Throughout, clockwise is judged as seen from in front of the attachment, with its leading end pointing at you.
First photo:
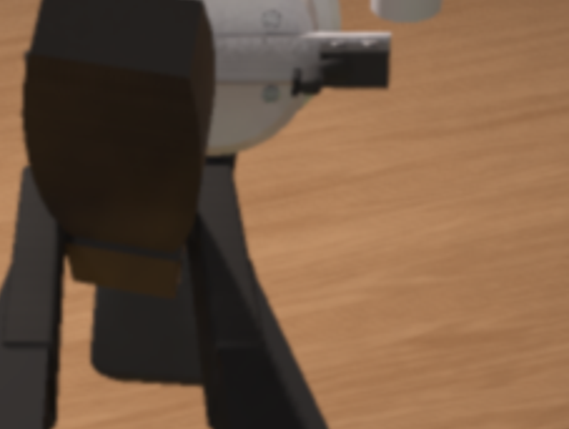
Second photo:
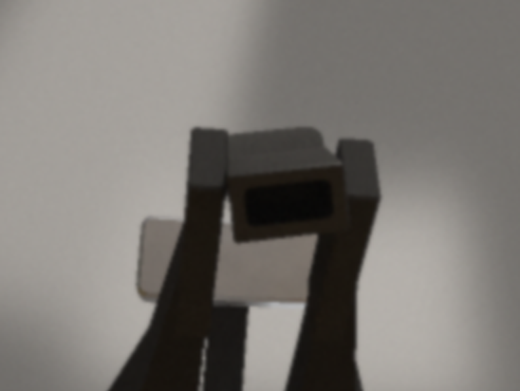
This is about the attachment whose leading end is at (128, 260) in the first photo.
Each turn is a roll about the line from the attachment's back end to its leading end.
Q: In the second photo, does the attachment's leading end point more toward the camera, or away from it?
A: Toward

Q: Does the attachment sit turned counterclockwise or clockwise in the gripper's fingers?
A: Counterclockwise
